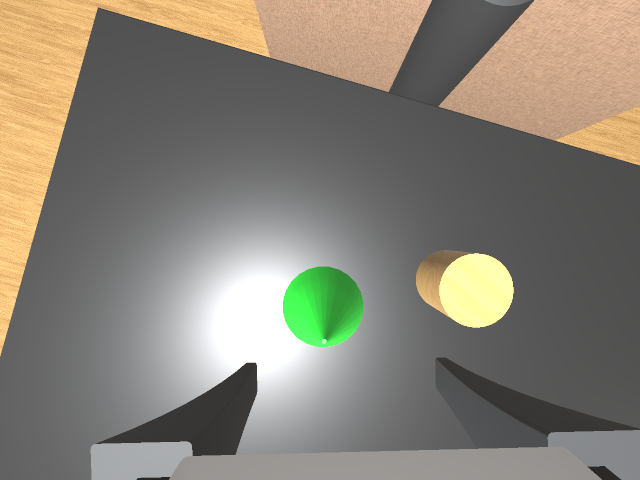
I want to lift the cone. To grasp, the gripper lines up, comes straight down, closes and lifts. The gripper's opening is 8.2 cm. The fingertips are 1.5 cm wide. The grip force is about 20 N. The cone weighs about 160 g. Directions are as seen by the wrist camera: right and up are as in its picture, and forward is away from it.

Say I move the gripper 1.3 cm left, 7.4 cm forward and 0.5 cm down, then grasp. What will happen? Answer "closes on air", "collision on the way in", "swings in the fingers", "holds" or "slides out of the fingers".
holds
